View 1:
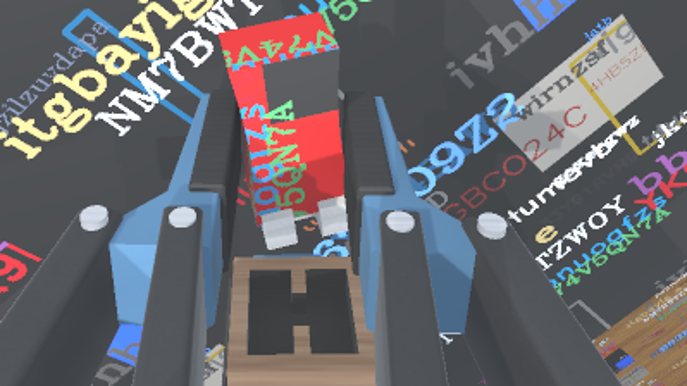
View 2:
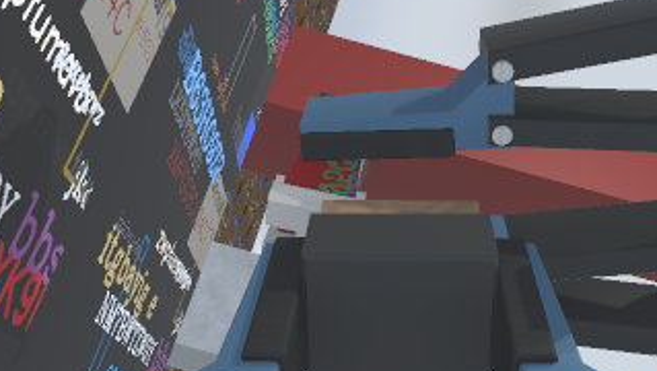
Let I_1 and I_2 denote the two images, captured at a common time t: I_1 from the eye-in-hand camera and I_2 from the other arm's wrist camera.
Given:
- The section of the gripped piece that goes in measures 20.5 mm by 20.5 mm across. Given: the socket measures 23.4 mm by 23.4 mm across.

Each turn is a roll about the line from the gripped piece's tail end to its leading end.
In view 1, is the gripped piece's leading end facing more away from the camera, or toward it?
Away

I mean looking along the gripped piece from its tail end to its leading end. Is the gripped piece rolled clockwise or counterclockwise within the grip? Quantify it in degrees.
Counterclockwise, 13°

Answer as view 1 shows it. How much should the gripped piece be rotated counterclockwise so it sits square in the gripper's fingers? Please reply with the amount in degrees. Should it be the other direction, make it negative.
-13

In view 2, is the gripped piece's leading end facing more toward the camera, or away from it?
Toward
